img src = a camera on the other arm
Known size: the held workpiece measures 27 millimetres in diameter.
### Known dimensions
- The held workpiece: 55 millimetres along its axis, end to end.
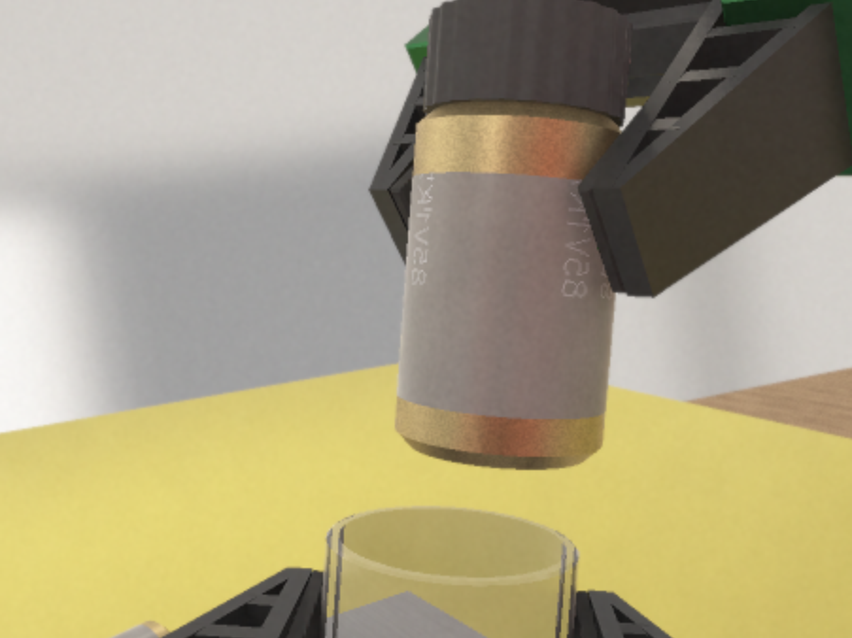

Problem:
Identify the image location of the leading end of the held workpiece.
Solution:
(496, 449)
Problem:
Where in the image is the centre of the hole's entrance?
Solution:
(452, 538)
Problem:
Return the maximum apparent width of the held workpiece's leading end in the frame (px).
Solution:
177
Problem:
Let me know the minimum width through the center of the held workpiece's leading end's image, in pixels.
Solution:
35
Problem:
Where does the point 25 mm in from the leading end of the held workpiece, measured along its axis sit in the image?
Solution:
(511, 257)
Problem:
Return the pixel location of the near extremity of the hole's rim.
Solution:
(447, 576)
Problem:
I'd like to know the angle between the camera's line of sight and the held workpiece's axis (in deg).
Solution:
79
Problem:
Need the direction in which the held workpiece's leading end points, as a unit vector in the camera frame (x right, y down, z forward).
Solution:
[-0.08, 1.00, 0.05]
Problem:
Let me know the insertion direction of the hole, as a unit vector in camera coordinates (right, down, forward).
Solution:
[-0.07, 1.00, 0.04]
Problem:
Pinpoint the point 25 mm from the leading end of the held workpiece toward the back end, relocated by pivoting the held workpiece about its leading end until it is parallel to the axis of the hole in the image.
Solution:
(510, 257)
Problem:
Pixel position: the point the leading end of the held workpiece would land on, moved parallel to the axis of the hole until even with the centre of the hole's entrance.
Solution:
(489, 549)
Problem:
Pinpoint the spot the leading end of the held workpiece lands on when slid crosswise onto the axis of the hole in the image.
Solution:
(459, 441)
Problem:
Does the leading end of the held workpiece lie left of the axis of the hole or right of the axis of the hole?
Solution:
right
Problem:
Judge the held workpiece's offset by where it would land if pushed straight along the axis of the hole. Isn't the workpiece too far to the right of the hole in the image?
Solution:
Yes
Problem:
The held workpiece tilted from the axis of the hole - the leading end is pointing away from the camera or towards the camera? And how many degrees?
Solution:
0°
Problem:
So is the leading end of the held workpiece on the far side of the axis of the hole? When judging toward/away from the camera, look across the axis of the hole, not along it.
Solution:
no
